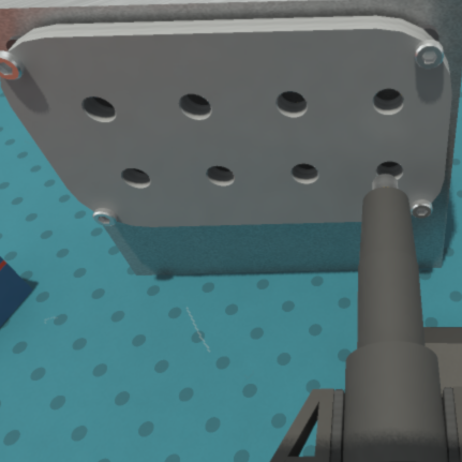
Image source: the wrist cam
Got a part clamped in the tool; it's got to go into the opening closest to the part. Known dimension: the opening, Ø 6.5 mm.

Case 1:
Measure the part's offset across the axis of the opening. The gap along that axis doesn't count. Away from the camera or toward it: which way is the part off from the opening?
toward
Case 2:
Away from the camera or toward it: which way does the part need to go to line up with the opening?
away
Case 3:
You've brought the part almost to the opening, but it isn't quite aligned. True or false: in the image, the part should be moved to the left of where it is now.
False
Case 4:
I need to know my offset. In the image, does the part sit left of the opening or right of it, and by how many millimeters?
Left of it, 1.2 mm
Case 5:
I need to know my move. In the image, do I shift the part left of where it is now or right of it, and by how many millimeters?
Right of it, 1.2 mm
